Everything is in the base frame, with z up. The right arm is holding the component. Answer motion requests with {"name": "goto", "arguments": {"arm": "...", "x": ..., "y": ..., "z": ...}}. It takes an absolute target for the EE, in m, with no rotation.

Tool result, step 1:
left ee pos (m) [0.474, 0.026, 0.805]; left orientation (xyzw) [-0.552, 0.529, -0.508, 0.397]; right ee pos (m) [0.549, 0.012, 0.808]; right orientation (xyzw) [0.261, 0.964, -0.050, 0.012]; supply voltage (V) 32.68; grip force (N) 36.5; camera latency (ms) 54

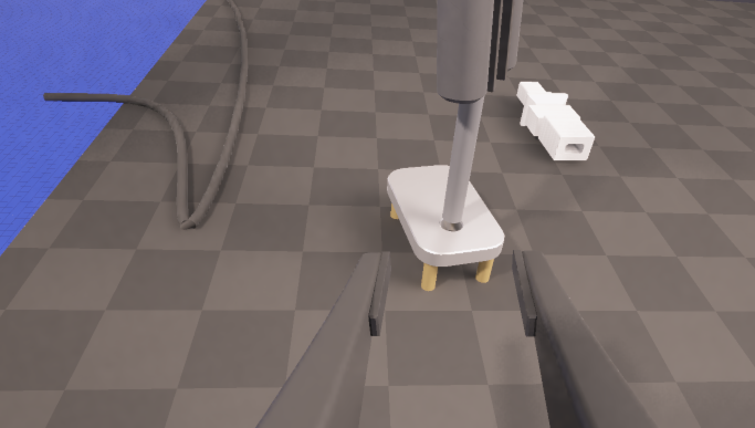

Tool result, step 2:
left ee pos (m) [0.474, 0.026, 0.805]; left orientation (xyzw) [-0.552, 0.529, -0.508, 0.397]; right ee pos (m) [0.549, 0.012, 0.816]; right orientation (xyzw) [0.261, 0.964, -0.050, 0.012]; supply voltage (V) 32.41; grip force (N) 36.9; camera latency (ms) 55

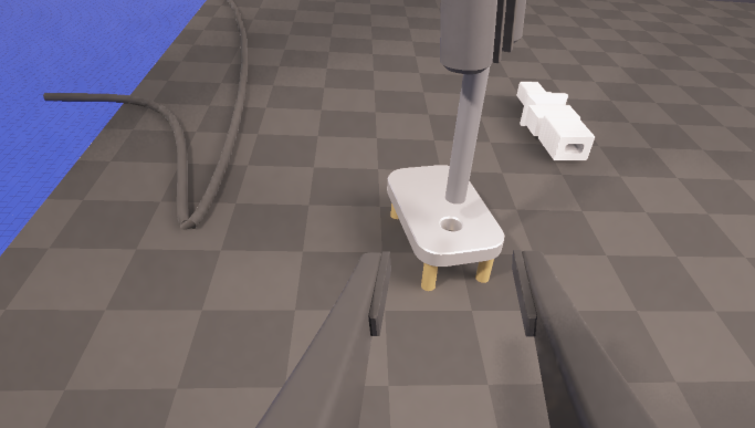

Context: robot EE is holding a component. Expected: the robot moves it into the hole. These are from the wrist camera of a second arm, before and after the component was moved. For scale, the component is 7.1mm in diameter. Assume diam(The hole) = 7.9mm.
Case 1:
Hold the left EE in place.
{"name": "goto", "arguments": {"arm": "left", "x": 0.474, "y": 0.026, "z": 0.805}}
